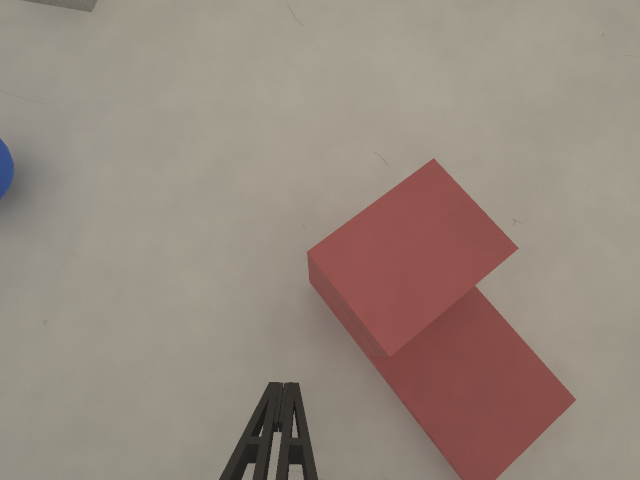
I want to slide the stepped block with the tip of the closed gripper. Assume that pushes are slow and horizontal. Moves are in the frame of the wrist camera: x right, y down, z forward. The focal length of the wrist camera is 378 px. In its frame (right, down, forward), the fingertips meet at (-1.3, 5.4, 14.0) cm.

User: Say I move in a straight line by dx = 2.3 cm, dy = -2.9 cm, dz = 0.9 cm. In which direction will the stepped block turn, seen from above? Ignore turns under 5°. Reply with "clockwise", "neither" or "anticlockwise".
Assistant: clockwise

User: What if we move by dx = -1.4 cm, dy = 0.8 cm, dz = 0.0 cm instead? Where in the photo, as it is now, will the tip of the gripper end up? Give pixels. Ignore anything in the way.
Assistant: (245, 407)

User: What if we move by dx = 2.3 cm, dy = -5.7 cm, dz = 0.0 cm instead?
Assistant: (345, 233)
